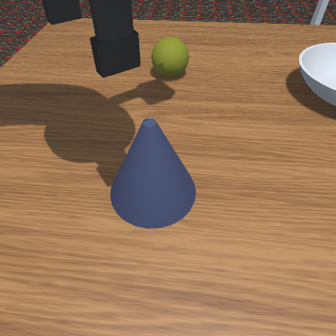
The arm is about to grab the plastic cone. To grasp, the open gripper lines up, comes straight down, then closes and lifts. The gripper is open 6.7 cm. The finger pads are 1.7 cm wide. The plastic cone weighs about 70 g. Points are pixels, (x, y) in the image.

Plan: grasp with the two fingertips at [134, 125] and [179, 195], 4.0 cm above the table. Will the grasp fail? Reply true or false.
false
